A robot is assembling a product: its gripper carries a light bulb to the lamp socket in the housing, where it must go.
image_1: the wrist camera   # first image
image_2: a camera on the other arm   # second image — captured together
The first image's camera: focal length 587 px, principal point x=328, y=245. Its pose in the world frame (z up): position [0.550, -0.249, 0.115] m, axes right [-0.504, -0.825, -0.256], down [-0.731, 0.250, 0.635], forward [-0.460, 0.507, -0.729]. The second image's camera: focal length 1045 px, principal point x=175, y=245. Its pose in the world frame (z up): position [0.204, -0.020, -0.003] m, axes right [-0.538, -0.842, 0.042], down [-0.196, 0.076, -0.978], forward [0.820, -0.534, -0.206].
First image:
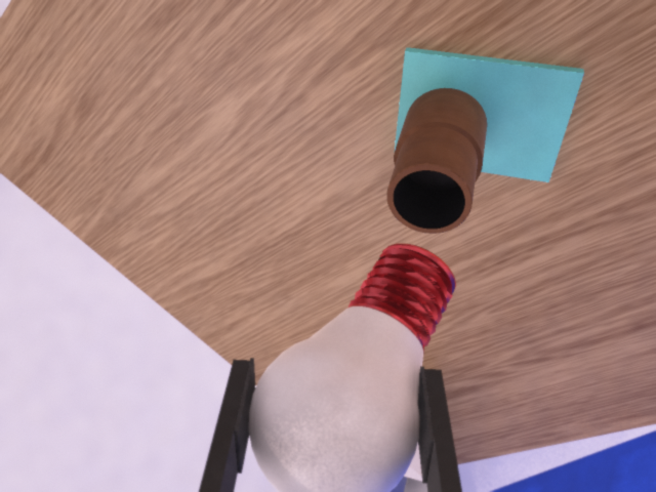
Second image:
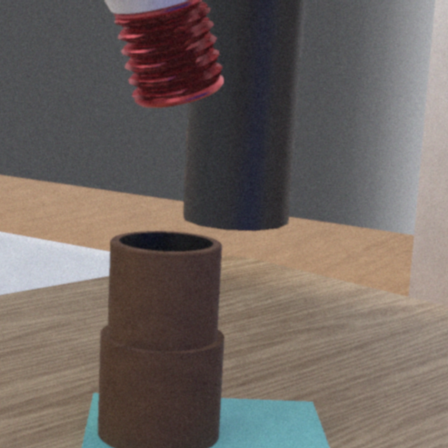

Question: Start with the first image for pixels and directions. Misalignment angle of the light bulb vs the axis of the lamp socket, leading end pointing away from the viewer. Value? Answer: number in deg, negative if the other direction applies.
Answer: -13
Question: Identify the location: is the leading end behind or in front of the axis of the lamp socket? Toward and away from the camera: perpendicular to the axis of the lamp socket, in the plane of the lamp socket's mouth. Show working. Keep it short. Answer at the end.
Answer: The first image: leading end at x=418, y=270, lamp socket at x=428, y=200
The second image: leading end at x=179, y=92, lamp socket at x=166, y=241
Let g be the gap along the axis, d the offset away from the first image's camera, and s the offset to the right in the first image
s ≈ 1.8 mm
In the first image it looks 21.6 mm out along the axis: 0.59 g + 0.81 d - 0.01 s = 21.6
In the second image it looks 40.9 mm out along the axis: 0.98 g - 0.2 d - 0.01 s = 40.9
Solving: g = 41.1 mm, d = -3.2 mm
Answer: in front
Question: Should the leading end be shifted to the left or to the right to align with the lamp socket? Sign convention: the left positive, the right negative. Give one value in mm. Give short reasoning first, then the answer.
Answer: Leading end at x=418, y=270, lamp socket at x=428, y=200
Gap along the axis ≈ 41.1 mm
Pushed straight in, it lands at x=435, y=194
Its miss has a component of 5.1 px to the right
Scale that way ≈ 2.78 px/mm
Offset = 5.1 / 2.78 = 1.8 mm
Answer: 1.8
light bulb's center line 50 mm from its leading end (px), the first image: x=342, y=406
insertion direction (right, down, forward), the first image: [0.26, -0.63, 0.73]
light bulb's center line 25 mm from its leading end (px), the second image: x=159, y=2
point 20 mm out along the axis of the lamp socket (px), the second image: x=169, y=170
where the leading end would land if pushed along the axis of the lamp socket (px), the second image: x=173, y=239
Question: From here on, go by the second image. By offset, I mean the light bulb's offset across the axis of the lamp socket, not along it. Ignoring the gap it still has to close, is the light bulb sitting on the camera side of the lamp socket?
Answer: No
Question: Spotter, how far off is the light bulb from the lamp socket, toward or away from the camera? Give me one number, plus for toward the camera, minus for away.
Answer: -3.2 mm
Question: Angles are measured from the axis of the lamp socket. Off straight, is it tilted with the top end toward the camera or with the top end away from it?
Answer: Top toward
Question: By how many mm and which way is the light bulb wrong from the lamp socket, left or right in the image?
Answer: 2.0 mm right
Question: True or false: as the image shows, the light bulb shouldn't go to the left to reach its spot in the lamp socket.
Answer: False
